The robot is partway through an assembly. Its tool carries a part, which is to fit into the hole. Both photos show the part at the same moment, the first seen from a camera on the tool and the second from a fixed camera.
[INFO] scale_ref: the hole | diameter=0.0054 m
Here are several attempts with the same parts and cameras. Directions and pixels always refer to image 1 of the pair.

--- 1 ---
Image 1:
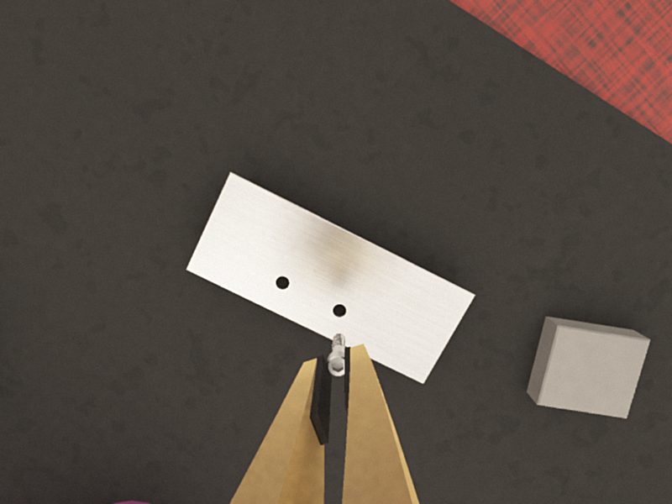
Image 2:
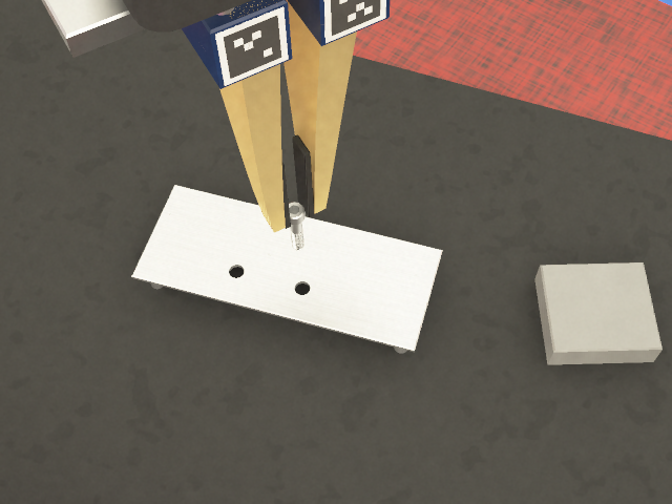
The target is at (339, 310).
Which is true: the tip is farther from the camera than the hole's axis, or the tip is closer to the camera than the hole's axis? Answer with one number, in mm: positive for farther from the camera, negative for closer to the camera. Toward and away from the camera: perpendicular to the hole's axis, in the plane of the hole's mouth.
0.0
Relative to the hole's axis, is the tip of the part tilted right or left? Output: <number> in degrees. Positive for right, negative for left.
0
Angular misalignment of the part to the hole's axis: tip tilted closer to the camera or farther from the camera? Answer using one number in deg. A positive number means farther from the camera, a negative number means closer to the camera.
0
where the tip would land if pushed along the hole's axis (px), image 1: (339, 310)

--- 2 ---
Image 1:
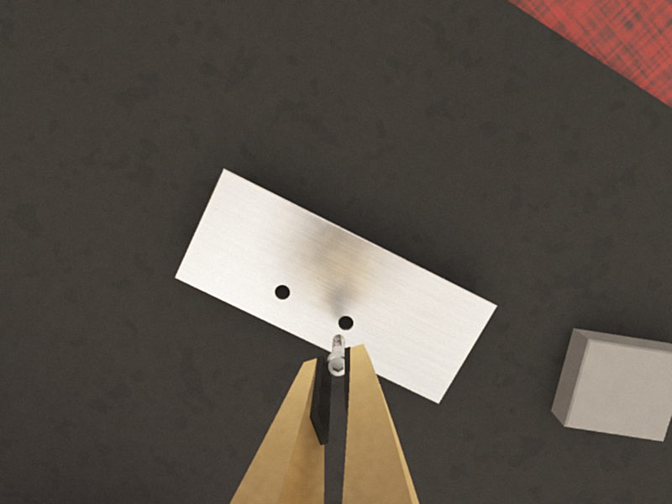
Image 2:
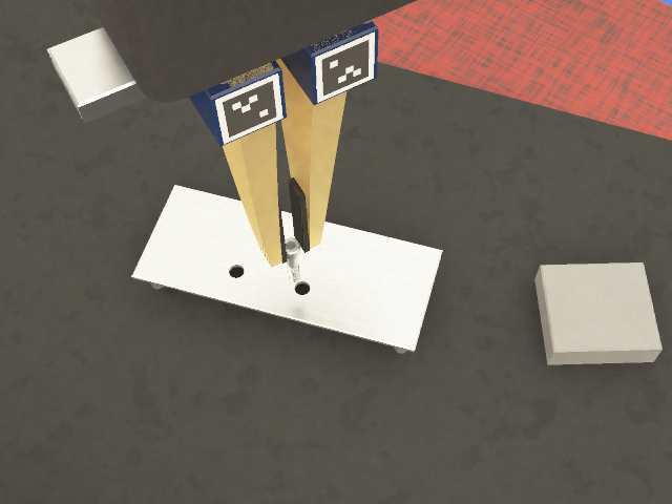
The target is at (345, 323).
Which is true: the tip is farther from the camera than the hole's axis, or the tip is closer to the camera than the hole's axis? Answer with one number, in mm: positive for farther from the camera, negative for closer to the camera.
+1.6
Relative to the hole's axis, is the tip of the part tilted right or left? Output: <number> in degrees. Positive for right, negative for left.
0
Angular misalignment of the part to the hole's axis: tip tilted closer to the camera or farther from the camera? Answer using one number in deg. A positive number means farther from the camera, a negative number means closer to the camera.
+1
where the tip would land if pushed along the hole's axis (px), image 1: (338, 327)

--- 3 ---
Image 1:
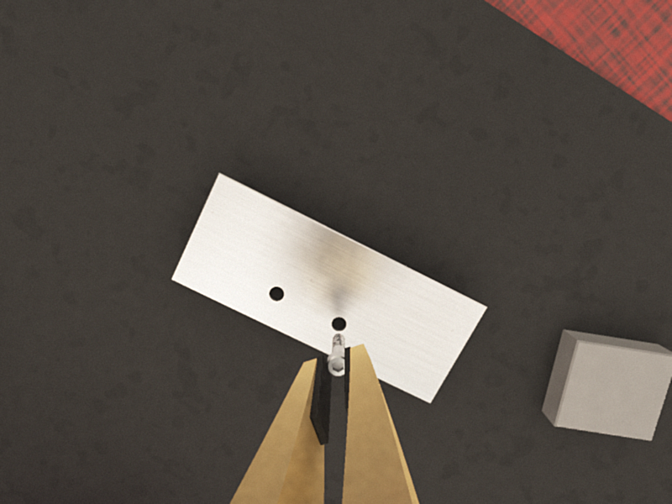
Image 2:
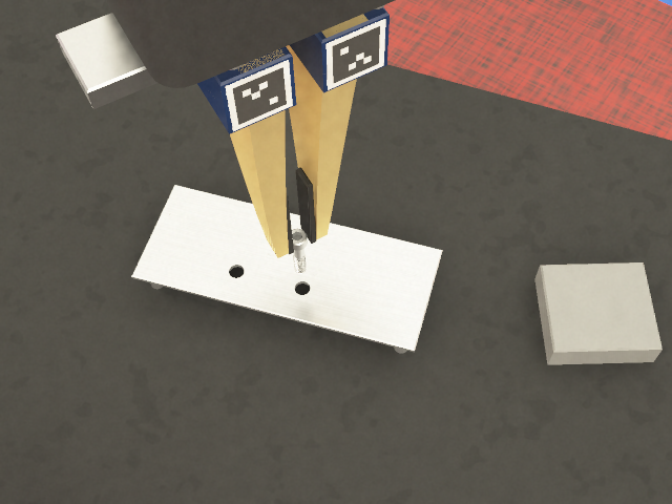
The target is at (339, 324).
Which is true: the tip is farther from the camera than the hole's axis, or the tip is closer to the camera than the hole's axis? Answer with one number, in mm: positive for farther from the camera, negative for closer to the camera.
0.0
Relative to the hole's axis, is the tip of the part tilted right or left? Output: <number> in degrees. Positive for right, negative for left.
0
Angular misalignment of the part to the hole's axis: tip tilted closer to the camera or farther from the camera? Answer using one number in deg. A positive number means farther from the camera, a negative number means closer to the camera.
0
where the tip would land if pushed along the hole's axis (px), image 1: (339, 324)

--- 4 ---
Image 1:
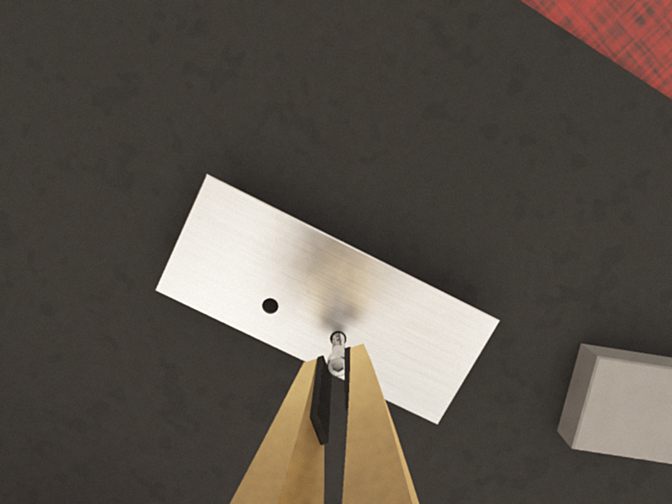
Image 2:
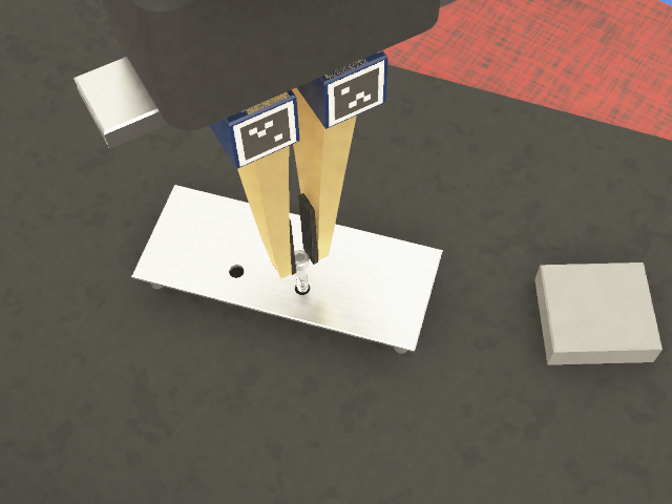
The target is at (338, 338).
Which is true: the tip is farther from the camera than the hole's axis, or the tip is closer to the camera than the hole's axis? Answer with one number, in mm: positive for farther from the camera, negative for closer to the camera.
-0.1
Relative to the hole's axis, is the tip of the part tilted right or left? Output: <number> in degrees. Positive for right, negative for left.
0
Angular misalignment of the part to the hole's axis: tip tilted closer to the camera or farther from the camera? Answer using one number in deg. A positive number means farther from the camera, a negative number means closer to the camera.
0
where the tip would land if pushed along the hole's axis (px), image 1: (338, 338)

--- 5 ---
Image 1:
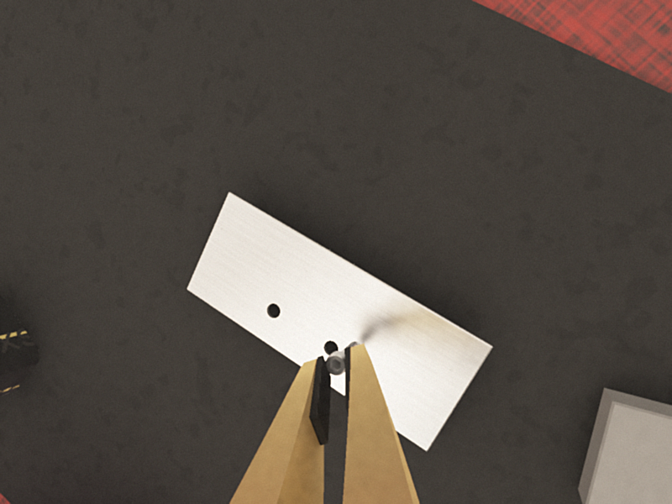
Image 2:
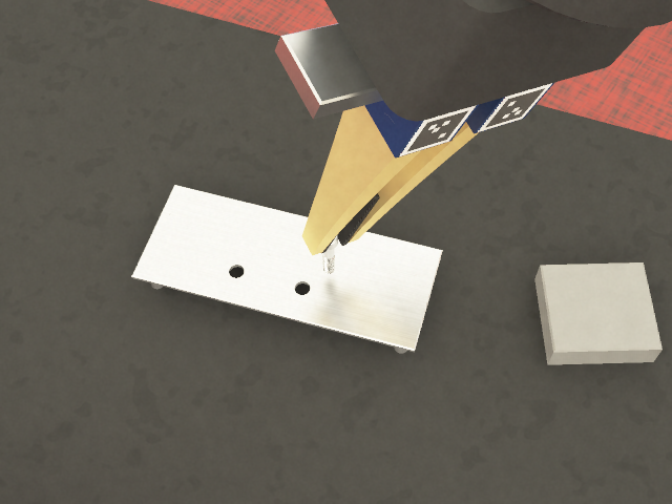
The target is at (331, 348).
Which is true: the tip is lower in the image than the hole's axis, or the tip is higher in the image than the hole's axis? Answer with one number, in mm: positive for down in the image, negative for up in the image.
-2.8
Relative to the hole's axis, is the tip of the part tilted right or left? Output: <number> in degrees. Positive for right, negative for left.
-1
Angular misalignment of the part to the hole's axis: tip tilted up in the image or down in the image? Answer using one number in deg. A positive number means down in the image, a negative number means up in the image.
+2
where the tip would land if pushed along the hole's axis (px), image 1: (359, 342)

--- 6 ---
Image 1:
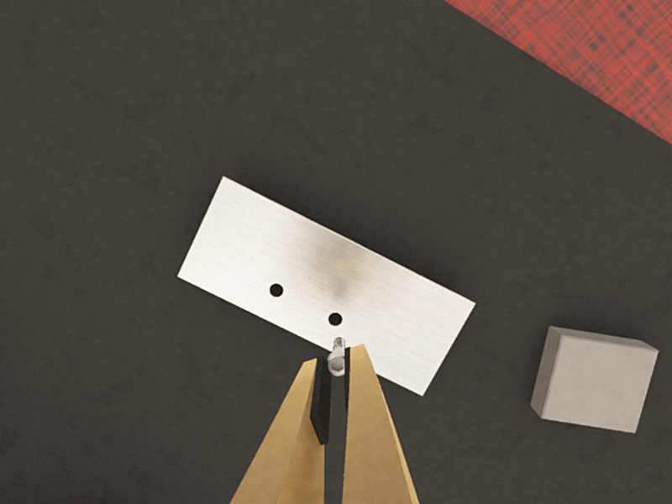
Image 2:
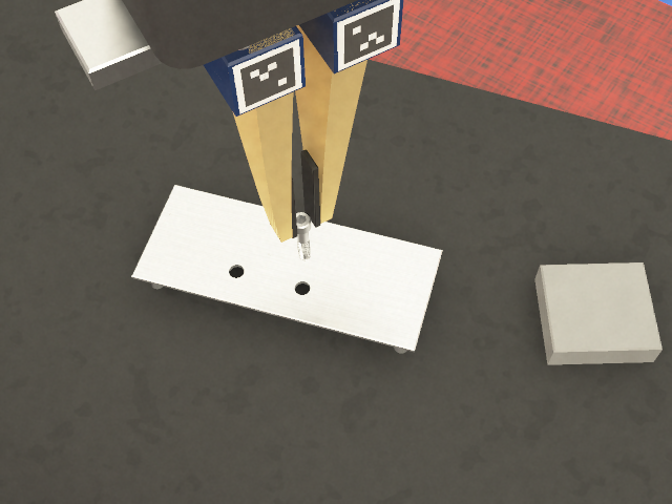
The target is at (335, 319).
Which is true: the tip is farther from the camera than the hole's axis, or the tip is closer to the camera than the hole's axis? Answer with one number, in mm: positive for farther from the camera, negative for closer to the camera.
+0.5
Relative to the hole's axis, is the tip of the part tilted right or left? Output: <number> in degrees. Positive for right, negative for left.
+1
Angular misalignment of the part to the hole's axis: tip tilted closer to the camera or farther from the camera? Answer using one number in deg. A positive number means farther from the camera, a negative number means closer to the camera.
+2
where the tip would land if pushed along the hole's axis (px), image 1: (340, 320)
